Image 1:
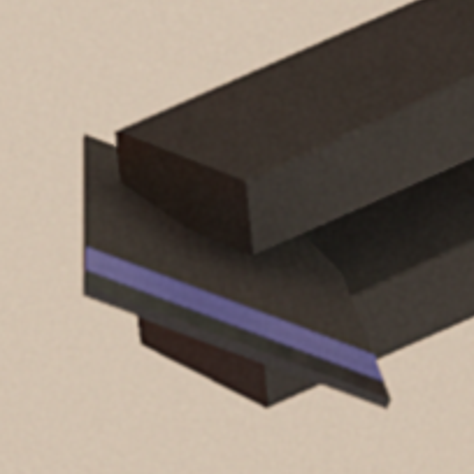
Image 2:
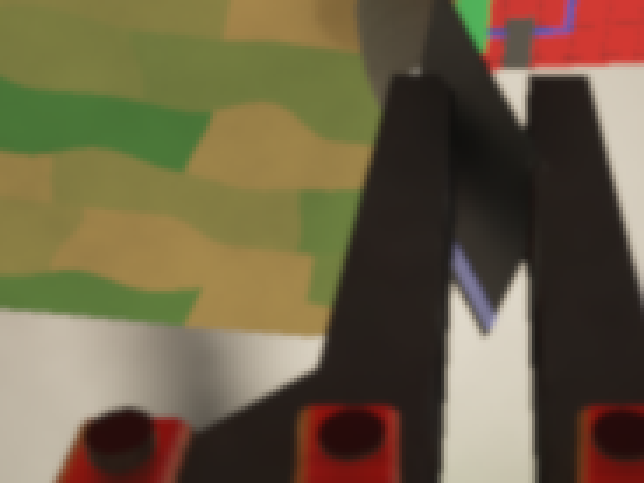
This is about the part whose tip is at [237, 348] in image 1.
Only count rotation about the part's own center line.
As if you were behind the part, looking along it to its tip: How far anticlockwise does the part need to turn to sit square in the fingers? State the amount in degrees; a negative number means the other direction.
-28
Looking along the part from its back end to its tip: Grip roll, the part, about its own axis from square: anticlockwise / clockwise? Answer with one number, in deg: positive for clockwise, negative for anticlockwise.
-28
